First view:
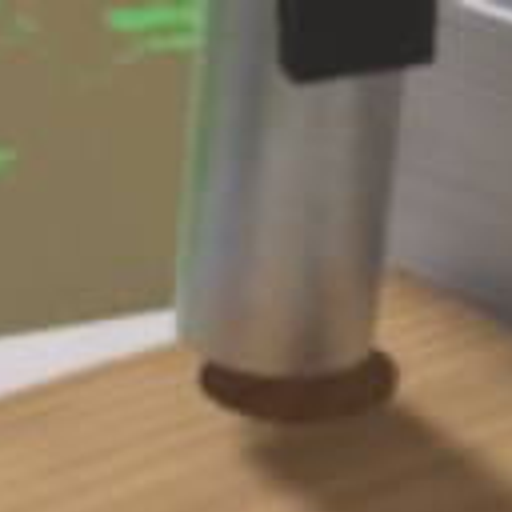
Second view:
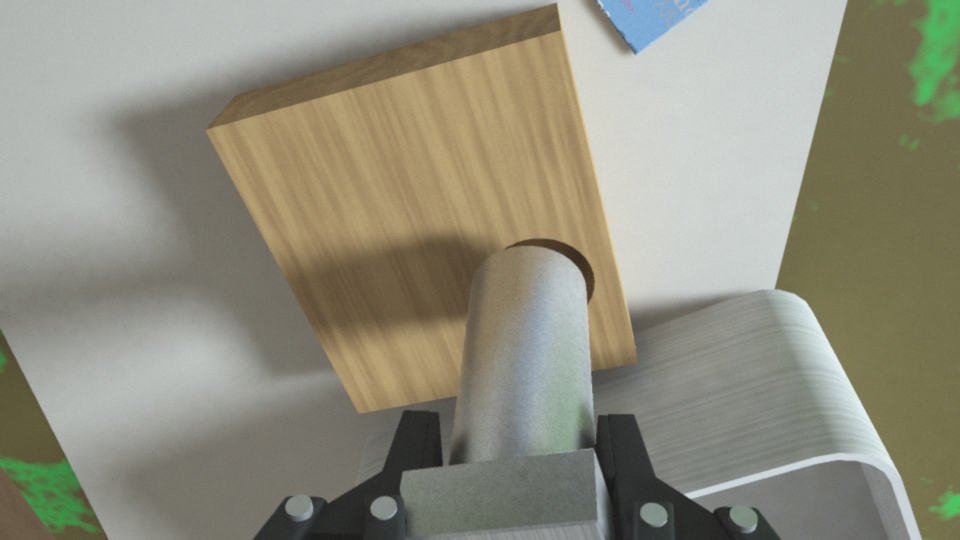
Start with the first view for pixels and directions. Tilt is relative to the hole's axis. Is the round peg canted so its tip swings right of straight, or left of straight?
Left
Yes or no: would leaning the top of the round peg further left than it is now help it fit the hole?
yes
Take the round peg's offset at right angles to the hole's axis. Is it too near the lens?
Yes
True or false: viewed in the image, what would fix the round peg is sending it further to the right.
True
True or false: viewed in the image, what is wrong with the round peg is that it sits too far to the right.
False
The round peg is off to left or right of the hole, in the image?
Left
